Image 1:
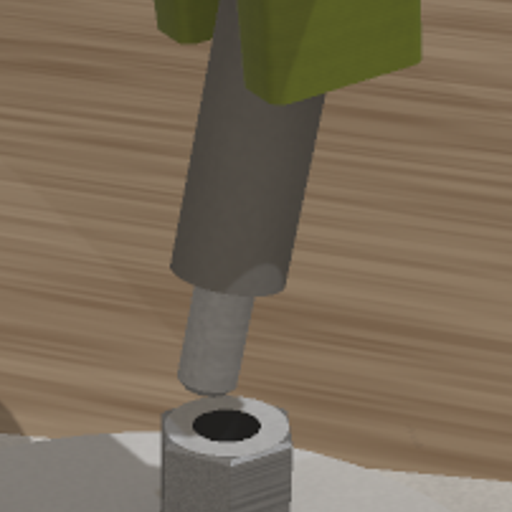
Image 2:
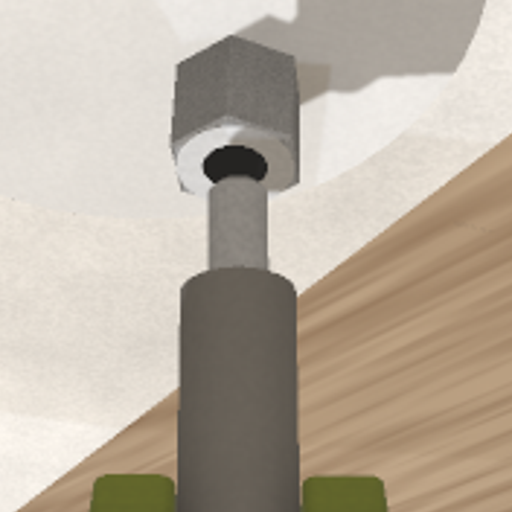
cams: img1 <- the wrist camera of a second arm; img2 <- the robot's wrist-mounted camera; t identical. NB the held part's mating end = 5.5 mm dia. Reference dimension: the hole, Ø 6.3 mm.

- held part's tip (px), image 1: (205, 388)
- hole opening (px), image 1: (226, 426)
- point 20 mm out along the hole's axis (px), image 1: (231, 226)
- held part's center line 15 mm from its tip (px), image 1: (236, 232)
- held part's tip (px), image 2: (237, 185)
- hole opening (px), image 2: (235, 167)
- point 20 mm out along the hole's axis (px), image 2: (226, 337)
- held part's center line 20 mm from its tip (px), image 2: (238, 385)
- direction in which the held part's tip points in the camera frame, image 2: [0.01, -0.91, 0.40]
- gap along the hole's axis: 4.1 mm
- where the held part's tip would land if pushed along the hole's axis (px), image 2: (239, 152)
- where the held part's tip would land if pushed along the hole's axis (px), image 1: (204, 428)

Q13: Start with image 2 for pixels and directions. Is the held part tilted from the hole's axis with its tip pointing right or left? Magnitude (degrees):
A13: left, 2 degrees

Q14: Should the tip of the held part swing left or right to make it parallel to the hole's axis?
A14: right

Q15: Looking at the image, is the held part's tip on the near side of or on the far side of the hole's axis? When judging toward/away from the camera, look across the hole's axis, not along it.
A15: near side

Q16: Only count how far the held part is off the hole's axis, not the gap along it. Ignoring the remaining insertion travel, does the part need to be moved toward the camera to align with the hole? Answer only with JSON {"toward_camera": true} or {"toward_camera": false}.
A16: {"toward_camera": false}

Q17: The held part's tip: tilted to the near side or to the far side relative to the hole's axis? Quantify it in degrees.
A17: near side, 11 degrees

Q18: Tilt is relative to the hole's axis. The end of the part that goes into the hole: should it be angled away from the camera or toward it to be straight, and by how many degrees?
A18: Away from the camera, 11°

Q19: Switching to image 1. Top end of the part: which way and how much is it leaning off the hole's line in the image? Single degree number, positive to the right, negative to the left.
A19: 9°

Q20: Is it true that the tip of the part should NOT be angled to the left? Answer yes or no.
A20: yes

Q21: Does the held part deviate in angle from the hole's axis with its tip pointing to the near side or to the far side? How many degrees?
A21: near side, 7 degrees

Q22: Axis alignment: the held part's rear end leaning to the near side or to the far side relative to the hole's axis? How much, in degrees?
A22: far side, 7 degrees

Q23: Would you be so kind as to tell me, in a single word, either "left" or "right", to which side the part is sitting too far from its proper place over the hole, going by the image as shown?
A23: left

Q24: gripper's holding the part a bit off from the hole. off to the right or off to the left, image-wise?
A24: to the left
